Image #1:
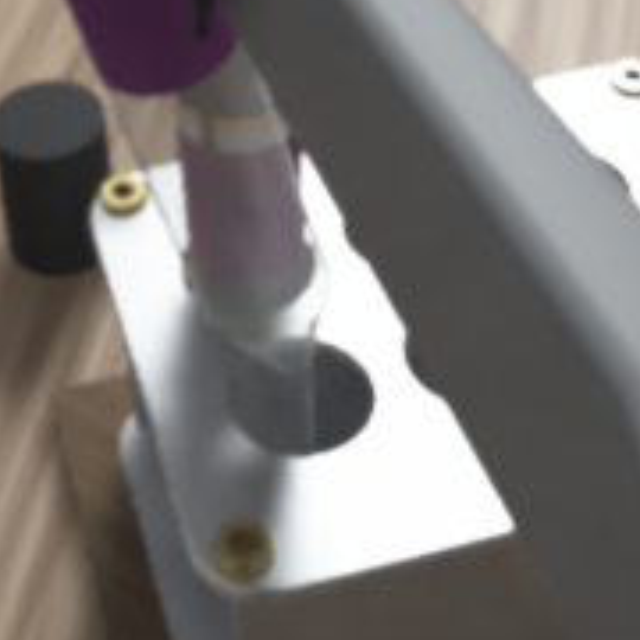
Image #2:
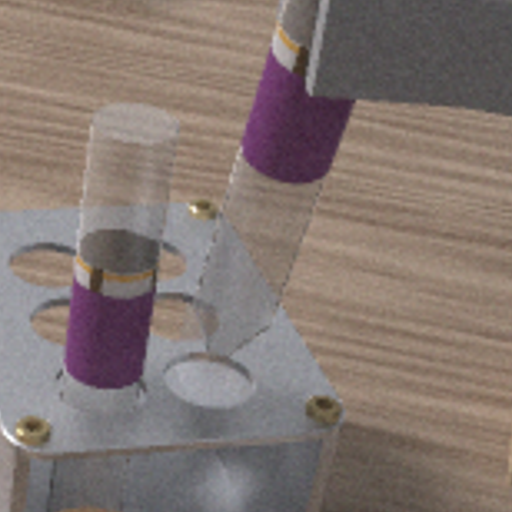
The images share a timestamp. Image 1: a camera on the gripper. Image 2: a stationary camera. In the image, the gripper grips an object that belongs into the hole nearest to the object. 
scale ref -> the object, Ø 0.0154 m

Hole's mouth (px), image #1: [301, 394]
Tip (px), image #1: [295, 361]
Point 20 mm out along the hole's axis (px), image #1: [295, 274]
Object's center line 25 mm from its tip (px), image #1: [238, 220]
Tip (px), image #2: [217, 355]
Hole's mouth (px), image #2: [209, 379]
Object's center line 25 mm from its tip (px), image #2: [248, 265]
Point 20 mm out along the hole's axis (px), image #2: [224, 295]
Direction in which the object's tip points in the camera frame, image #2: [-0.09, 0.67, 0.74]
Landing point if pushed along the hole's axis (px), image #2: [212, 381]
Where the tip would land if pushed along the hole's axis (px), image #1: [296, 399]
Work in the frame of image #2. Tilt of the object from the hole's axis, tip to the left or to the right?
Left
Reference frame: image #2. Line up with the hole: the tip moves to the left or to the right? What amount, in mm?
0.7 mm left
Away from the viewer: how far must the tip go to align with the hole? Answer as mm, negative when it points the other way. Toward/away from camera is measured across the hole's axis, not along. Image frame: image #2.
+0.5
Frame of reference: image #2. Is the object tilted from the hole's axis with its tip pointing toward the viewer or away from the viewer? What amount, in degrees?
12 deg away
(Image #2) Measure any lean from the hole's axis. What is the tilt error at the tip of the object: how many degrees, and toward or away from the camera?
12° away from the camera
